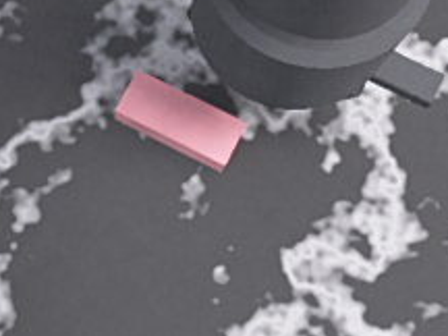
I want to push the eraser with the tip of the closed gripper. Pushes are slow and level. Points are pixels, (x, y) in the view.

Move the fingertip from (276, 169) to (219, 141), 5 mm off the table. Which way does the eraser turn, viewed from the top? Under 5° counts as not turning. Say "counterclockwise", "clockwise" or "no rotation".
no rotation
